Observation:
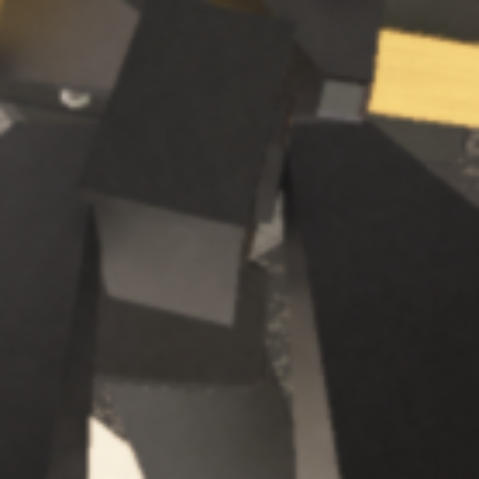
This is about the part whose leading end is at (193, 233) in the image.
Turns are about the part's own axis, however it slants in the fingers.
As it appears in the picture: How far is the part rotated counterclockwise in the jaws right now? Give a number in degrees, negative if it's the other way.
-15
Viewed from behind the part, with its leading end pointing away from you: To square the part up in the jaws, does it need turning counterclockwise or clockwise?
Counterclockwise
